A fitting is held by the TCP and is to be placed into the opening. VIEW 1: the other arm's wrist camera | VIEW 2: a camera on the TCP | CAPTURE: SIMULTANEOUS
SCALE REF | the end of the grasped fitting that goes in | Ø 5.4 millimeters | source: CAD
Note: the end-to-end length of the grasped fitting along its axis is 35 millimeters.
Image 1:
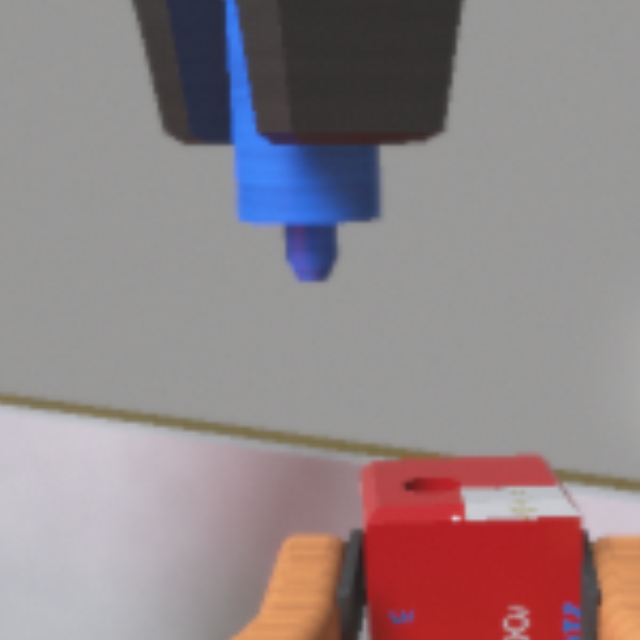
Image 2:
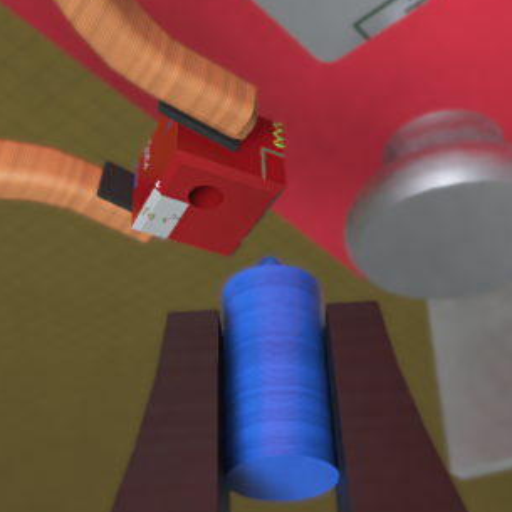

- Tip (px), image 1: (313, 279)
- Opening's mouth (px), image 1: (431, 484)
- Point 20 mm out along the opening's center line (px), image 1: (427, 290)
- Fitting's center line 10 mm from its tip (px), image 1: (308, 178)
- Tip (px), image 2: (269, 262)
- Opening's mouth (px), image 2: (205, 197)
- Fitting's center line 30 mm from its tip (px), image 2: (279, 444)
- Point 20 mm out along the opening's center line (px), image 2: (205, 290)
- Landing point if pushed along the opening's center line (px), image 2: (264, 164)
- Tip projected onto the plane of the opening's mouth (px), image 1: (322, 475)
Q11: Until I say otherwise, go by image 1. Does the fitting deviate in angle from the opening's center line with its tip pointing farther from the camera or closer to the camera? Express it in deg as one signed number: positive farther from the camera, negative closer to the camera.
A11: 0
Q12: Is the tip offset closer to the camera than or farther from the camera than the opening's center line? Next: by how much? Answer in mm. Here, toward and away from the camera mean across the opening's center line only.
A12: Farther, 5.1 mm
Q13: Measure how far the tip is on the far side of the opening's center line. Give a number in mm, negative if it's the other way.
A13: 5.1
